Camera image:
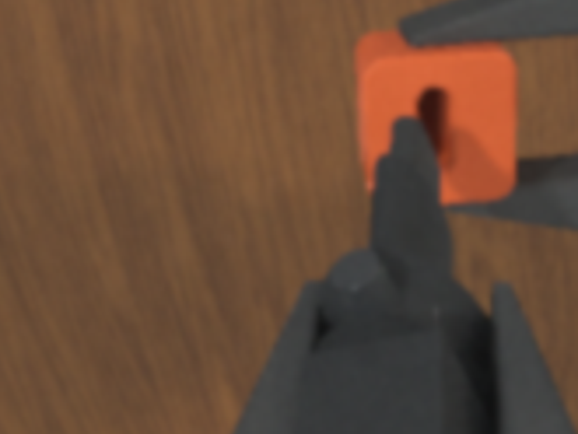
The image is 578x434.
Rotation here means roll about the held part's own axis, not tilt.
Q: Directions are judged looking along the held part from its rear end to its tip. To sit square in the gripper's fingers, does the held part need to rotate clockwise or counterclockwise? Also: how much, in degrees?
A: 18° clockwise
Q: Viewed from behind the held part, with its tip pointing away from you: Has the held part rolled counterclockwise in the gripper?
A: yes
